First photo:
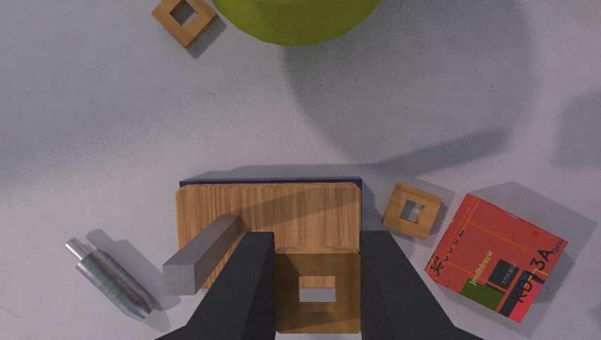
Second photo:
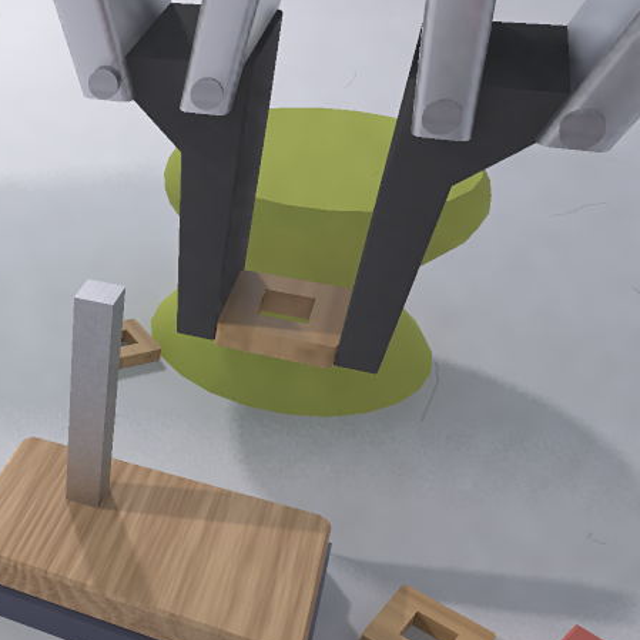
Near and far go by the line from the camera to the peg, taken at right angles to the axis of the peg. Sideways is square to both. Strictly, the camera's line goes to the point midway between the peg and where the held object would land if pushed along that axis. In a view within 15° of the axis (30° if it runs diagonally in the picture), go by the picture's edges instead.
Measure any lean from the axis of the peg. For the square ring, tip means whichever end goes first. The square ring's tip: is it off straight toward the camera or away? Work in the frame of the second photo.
Away, by 2°.
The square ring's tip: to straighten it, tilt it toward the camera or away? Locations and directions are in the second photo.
Toward, by 2°.
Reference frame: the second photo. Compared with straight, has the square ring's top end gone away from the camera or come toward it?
Toward
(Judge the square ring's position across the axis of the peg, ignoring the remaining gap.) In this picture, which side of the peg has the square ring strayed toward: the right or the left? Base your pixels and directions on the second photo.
It has strayed toward the right.
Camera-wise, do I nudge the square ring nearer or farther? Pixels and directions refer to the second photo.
farther
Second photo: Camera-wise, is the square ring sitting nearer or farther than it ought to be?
nearer
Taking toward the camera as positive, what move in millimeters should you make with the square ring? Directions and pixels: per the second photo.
-7.4 mm
